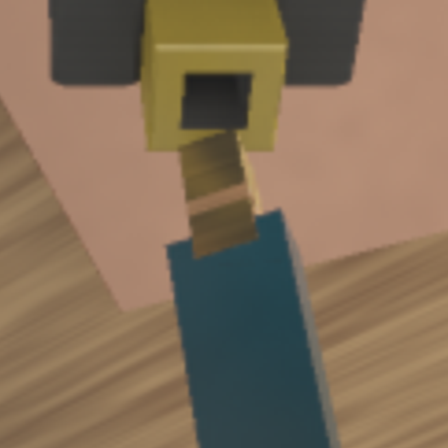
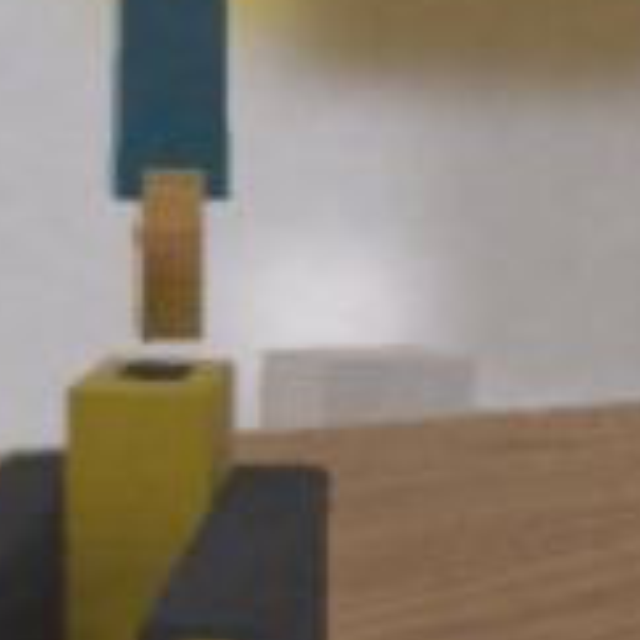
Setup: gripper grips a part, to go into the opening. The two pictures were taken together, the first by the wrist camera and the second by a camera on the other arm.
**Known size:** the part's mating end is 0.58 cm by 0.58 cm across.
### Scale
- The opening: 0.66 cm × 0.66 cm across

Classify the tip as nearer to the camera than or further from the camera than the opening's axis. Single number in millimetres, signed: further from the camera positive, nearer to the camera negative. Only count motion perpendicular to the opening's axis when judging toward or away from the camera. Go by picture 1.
5.0
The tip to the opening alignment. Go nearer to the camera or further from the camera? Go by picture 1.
nearer
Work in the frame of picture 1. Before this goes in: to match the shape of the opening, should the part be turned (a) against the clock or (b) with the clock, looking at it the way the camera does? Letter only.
b
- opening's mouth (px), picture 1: [216, 101]
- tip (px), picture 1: [216, 157]
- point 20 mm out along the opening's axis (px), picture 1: [242, 236]
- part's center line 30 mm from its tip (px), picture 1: [258, 387]
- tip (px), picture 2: [167, 335]
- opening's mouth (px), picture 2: [155, 371]
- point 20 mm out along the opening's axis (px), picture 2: [157, 156]
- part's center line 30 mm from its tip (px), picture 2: [169, 25]
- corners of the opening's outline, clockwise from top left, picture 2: [110, 378], [130, 362], [198, 364], [182, 381]
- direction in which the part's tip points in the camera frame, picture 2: [-0.02, 1.00, 0.06]
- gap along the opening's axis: 2.3 mm
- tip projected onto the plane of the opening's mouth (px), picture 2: [167, 359]
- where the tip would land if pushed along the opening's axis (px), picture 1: [213, 143]
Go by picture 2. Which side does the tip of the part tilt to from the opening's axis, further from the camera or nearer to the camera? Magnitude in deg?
0 degrees
